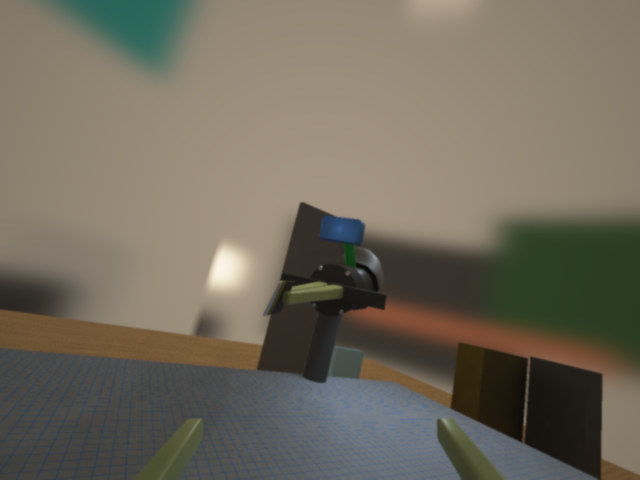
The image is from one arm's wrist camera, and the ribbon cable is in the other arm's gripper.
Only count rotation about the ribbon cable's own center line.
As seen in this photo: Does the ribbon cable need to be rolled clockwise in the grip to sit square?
no
